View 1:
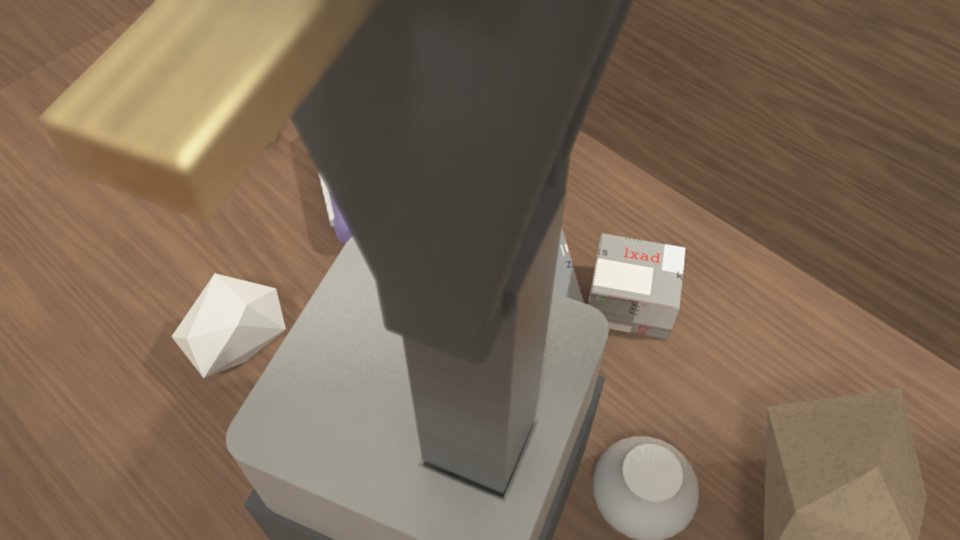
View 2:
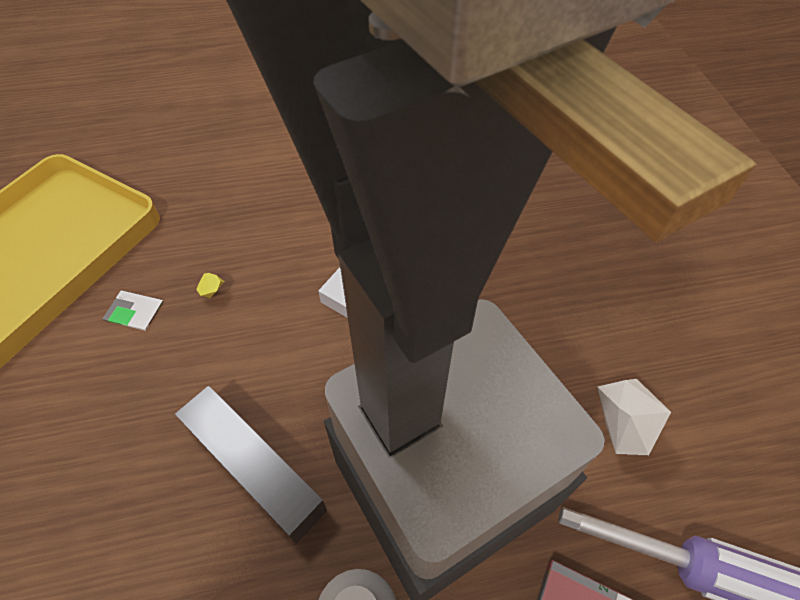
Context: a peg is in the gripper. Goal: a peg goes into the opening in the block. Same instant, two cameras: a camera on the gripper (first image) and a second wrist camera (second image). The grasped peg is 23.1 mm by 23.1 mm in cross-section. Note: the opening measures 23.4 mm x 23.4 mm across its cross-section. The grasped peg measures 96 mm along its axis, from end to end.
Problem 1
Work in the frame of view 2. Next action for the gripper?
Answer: It's lined up and straight, so slide it straight in.
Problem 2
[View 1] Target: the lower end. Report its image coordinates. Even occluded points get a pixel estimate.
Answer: [479, 437]
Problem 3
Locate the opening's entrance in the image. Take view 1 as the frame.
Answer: [479, 441]
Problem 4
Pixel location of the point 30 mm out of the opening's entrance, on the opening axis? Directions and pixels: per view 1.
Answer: [479, 393]
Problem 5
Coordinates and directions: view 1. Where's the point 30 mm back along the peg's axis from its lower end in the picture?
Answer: [479, 388]
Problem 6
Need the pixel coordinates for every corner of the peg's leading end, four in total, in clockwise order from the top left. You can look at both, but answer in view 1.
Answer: [457, 385], [535, 416], [503, 493], [422, 459]
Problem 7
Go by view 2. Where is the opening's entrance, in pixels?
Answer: [400, 416]
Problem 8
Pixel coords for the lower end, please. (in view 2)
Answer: [400, 413]
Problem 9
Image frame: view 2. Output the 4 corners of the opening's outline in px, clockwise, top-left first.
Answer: [360, 406], [409, 379], [440, 425], [389, 455]
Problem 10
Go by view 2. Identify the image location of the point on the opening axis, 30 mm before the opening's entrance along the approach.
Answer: [400, 383]
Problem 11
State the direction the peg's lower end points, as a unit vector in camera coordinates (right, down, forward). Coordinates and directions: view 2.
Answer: [0.00, 0.56, 0.83]
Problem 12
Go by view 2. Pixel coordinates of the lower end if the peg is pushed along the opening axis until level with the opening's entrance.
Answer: [400, 416]
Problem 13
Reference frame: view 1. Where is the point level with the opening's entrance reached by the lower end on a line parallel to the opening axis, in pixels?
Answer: [479, 441]
